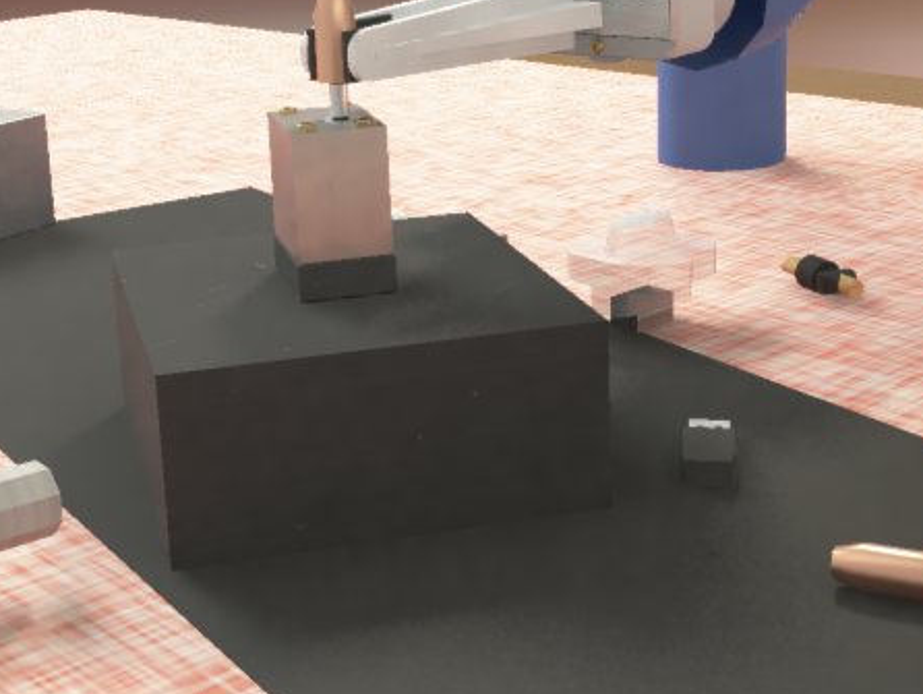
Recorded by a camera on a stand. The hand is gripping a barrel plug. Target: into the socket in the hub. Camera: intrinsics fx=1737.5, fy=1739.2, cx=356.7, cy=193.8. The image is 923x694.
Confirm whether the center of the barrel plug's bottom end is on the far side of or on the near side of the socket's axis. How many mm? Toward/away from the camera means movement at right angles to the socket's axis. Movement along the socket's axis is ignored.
Can't tell exactly from this view: probably between 7.0 mm to the near side and 7.0 mm to the far side. A closer look or another angle would help.
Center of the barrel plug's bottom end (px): x=340, y=118
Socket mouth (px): x=340, y=119
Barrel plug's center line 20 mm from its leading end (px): x=336, y=49
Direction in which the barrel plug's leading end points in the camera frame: [0.05, 0.97, 0.23]
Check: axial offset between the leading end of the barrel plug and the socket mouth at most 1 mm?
Yes
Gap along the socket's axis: 0.4 mm
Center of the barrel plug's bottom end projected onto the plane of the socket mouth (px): x=340, y=119
